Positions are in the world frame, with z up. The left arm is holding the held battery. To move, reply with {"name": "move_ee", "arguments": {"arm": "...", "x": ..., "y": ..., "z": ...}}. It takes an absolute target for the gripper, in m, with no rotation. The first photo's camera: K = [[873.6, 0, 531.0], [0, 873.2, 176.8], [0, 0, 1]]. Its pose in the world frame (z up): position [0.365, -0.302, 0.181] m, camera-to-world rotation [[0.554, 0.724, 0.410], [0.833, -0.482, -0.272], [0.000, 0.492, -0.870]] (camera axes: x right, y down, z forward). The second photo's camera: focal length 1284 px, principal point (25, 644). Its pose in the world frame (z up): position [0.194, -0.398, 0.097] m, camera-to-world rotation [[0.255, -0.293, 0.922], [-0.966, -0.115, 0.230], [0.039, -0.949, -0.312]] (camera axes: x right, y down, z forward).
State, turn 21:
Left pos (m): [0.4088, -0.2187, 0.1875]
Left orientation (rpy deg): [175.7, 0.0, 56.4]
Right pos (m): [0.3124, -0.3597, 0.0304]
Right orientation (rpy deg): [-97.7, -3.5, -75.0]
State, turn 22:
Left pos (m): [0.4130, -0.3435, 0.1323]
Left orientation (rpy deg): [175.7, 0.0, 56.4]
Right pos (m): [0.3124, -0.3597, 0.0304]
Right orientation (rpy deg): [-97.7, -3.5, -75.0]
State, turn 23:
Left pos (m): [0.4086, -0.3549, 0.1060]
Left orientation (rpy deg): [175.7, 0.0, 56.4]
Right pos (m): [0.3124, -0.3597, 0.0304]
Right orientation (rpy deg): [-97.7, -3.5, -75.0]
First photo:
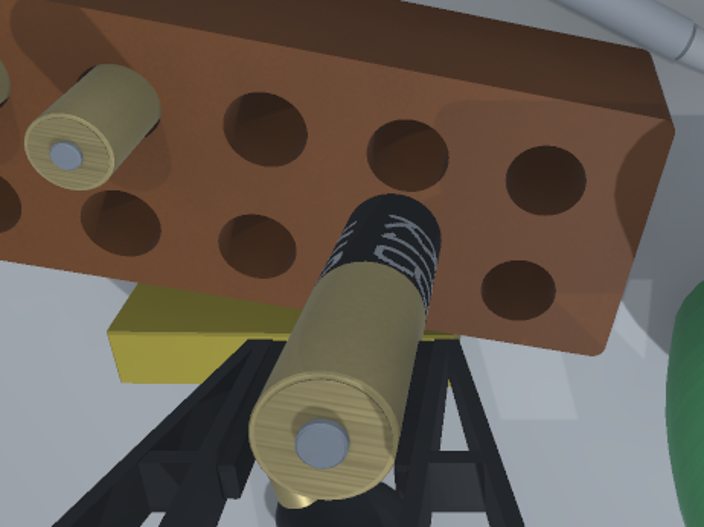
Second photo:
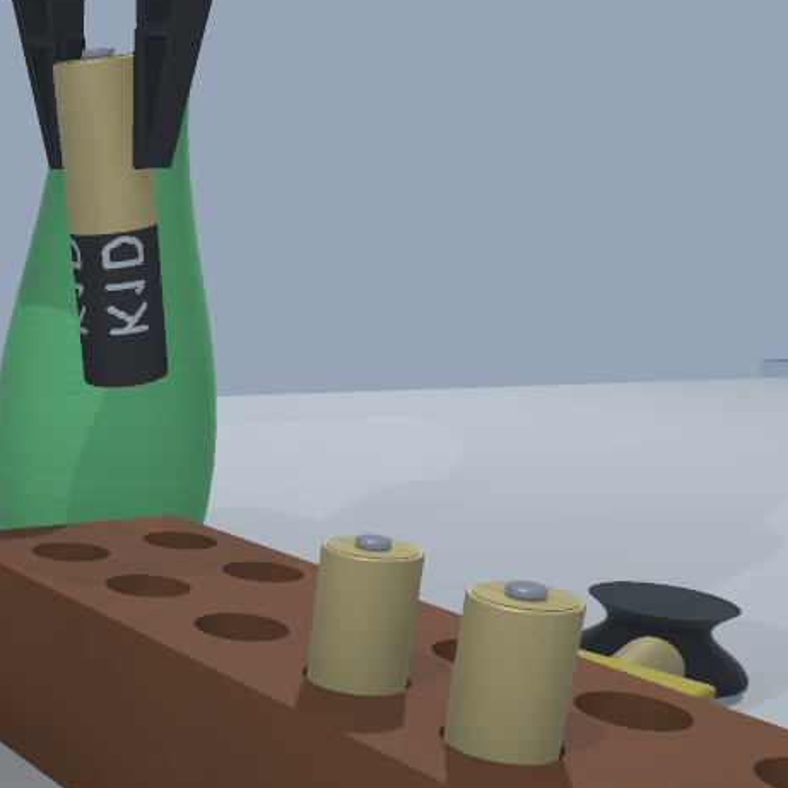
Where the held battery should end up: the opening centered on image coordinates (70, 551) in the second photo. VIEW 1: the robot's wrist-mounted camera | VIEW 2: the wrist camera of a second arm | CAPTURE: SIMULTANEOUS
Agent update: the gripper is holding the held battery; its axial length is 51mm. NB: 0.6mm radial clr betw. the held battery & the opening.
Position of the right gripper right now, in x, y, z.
[0.3124, -0.3597, 0.0304]
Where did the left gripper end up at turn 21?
[0.4088, -0.2187, 0.1875]
